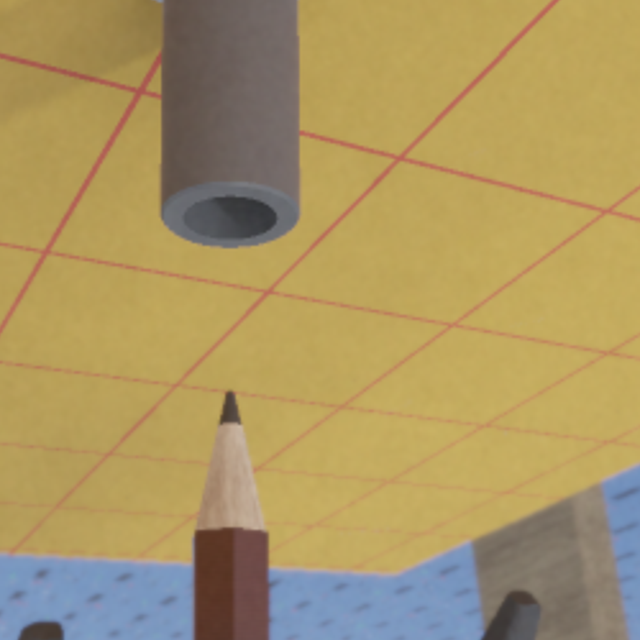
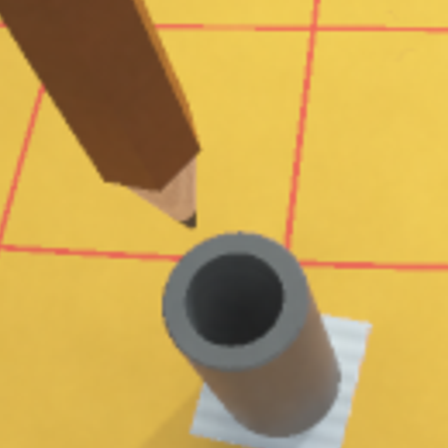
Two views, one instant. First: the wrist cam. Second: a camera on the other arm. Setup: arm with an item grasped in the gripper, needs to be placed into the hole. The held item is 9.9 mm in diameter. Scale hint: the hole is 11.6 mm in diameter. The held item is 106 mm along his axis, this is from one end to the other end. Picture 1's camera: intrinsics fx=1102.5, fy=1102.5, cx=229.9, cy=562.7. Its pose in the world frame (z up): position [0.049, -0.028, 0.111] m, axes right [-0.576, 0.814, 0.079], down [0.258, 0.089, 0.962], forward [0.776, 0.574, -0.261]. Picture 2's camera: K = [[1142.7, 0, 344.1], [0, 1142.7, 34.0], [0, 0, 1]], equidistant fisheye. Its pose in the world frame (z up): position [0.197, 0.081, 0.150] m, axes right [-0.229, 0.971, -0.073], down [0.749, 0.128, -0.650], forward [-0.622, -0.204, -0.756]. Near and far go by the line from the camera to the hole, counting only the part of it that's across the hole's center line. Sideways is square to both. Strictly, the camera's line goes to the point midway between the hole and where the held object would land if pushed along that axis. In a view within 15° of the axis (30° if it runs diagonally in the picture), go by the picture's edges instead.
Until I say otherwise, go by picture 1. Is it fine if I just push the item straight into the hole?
Yes. It's lined up and straight, so guide it straight in.
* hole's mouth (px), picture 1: (230, 218)
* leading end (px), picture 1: (230, 391)
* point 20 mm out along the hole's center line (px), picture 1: (230, 375)
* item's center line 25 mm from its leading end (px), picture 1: (230, 598)
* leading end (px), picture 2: (191, 224)
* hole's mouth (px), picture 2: (233, 299)
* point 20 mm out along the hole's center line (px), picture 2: (195, 230)
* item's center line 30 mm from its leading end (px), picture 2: (104, 63)
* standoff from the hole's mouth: 22.0 mm
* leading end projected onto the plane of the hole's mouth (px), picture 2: (234, 300)
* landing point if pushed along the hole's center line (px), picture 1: (230, 219)
